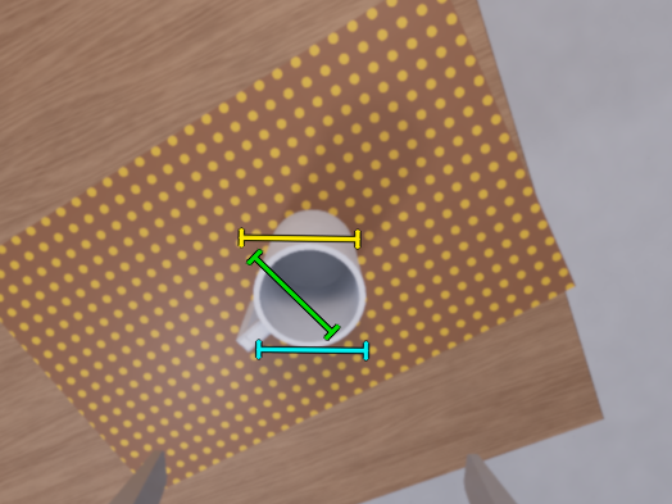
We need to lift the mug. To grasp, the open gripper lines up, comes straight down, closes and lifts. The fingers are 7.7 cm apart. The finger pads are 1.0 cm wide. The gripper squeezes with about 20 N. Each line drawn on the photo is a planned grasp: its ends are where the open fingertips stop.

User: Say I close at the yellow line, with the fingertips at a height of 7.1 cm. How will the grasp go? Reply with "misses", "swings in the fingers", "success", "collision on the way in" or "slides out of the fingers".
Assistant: slides out of the fingers
